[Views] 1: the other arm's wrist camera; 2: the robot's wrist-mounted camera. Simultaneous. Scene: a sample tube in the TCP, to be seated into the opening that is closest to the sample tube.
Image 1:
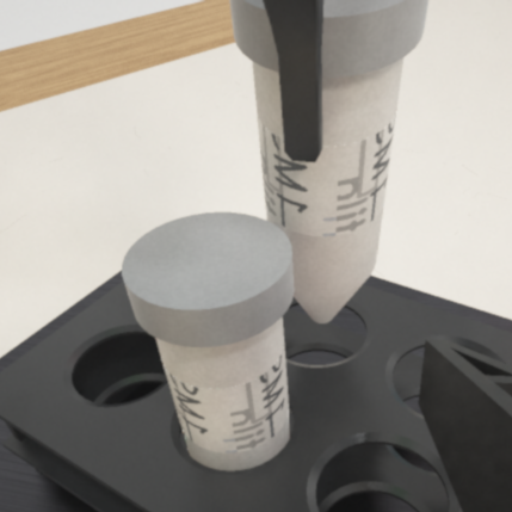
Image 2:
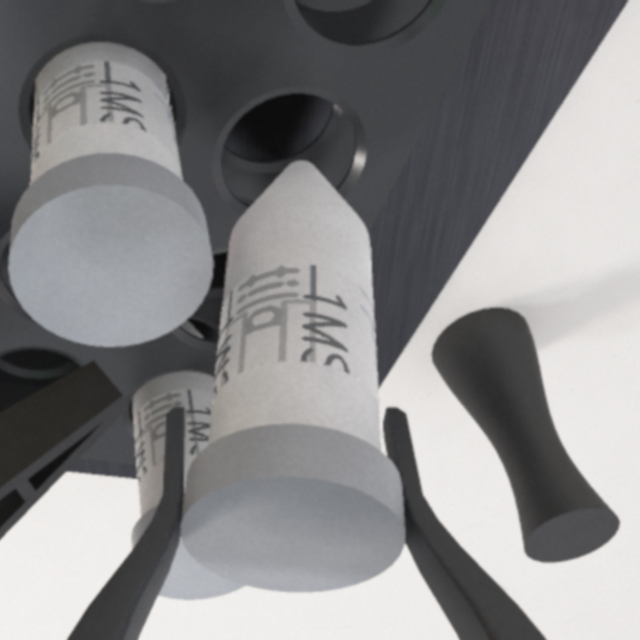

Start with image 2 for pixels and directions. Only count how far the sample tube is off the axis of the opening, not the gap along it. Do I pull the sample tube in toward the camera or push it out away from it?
Pull it in toward the camera, 1.7 mm.

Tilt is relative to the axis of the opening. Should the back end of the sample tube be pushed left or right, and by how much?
Right, 12°

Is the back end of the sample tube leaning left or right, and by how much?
Left, 12°

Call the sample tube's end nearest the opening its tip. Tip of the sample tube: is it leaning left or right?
Right.

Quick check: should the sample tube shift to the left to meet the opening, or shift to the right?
It should shift to the left.
